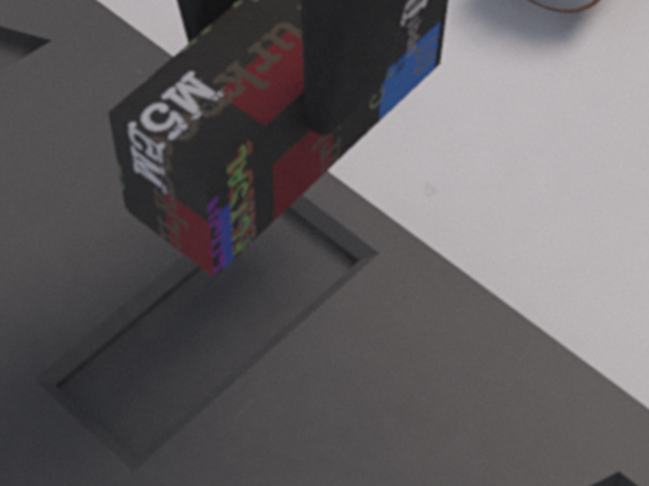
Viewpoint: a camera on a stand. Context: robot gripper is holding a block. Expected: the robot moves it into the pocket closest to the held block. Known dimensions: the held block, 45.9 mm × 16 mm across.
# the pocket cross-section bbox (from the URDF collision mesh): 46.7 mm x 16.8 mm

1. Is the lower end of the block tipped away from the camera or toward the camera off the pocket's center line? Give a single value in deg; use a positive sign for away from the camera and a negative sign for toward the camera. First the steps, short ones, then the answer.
If it were straight, the block would be seen about 39° from end-on
It's seen about 37° from end-on
Its upper end leans 39 - 37 = 2° toward the camera, so its lower end points away from the camera
Answer: +2
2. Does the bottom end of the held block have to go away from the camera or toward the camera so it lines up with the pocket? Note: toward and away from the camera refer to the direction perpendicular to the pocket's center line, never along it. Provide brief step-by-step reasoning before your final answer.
Lower end at x=286, y=136, pocket at x=210, y=315
Gap along the axis ≈ 27.2 mm
Pushed straight in, it lands at x=282, y=250
Its miss has a component of 64.3 px away from the camera
Scale that way ≈ 5.63 px/mm
Offset = 64.3 / 5.63 = 11.4 mm
Answer: toward
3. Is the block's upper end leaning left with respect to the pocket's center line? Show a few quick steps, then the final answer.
Lower end at x=286, y=136
20 mm back along its center line: x=285, y=37
If it were straight, that would be at x=290, y=34
The difference has a component of 5.1 px left
At about 8.13 px/mm, that's 5.1 / 8.13 = 0.6 mm
Its upper end leans asin(0.6 / 20) = 2° that way, so its lower end points right
Answer: yes
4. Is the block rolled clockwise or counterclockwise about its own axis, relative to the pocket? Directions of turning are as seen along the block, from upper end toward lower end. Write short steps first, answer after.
Across its lower end, its midline runs from x=242, y=106 to x=332, y=167
Matched to the pocket, that would run from x=244, y=105 to x=330, y=168
So it's rolled about 2° counterclockwise
Answer: counterclockwise
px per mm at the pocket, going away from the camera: 5.8
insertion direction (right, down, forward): [0.05, 0.56, 0.83]
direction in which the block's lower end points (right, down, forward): [0.08, 0.53, 0.84]
